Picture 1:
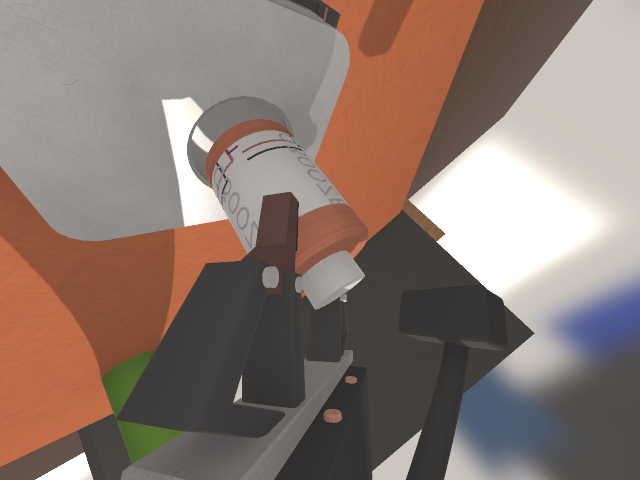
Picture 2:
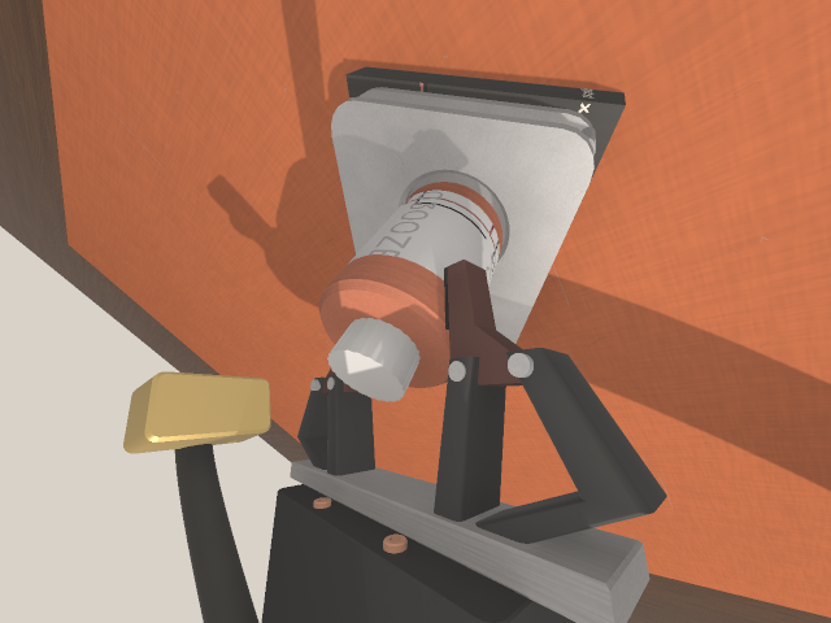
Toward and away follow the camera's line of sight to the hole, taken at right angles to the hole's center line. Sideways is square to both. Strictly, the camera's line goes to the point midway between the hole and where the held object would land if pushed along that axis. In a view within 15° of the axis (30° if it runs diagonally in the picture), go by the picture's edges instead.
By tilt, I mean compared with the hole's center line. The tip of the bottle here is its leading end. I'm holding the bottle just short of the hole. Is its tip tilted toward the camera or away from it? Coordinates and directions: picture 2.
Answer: Away from the camera.
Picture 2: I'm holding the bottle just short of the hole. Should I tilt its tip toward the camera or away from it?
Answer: Toward the camera.
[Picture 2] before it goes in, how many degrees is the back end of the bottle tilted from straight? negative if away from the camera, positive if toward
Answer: +3°
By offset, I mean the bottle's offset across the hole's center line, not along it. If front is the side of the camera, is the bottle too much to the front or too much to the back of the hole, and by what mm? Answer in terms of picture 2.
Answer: Too much to the front, 2 mm.
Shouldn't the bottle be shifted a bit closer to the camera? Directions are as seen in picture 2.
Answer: No
